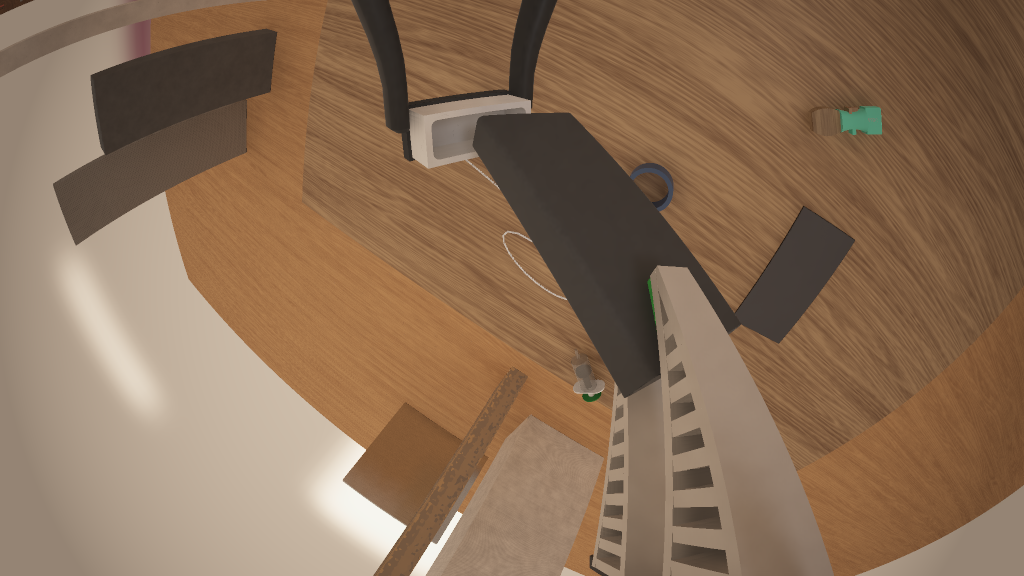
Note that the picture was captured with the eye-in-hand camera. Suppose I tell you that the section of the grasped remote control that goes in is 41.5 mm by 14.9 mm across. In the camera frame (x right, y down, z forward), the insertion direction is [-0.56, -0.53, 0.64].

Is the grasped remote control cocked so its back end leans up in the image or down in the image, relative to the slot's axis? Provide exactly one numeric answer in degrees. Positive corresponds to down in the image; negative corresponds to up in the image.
+21

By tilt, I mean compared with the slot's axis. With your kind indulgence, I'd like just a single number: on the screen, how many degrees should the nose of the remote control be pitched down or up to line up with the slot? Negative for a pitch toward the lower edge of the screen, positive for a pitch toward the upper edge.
-21°

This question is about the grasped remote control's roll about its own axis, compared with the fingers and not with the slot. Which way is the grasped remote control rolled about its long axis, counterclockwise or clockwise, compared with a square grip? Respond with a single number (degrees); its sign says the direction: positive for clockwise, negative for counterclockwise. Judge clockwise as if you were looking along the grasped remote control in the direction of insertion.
+9

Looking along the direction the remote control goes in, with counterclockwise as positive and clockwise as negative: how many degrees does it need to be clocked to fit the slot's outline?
2°

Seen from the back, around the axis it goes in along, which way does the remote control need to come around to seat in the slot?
Counterclockwise

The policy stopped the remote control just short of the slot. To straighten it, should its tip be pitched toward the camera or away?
Its tip should be pitched away from the camera.

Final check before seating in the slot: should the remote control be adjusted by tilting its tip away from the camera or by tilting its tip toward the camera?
It should be adjusted by tilting its tip 3° away from the camera.

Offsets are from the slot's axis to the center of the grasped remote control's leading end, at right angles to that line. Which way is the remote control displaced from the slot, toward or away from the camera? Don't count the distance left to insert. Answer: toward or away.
away

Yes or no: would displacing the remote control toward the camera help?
Yes

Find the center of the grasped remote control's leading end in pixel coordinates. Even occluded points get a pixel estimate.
x=523, y=129

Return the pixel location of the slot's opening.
x=481, y=131

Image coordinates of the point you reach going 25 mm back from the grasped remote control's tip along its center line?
x=555, y=168

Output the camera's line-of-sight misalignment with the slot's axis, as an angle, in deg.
33

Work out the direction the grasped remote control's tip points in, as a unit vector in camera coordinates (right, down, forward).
[-0.42, -0.79, 0.43]

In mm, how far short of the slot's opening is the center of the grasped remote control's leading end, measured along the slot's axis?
10 mm

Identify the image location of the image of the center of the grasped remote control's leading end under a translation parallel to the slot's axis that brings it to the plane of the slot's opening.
x=509, y=123

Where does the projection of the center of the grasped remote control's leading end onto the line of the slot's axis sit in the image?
x=495, y=137
